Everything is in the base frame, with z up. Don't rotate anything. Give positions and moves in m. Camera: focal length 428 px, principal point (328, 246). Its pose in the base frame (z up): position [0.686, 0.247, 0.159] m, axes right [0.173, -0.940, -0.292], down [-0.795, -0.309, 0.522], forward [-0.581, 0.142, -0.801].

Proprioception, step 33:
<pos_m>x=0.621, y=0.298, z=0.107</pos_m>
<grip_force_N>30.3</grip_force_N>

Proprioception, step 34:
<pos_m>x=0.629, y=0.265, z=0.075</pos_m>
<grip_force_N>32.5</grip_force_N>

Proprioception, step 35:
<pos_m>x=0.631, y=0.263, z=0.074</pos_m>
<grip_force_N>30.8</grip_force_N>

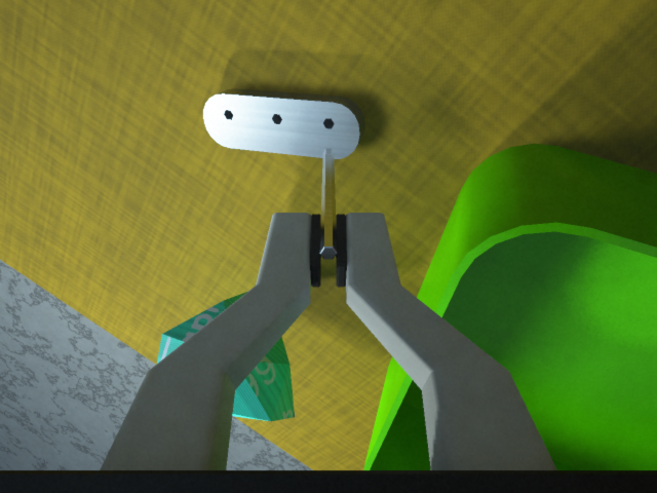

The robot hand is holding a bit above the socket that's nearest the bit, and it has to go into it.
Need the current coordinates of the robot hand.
x=0.631, y=0.263, z=0.074

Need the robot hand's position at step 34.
x=0.629, y=0.265, z=0.075

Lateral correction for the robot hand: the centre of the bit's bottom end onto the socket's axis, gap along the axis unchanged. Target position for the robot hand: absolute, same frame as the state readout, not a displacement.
x=0.635, y=0.269, z=0.074
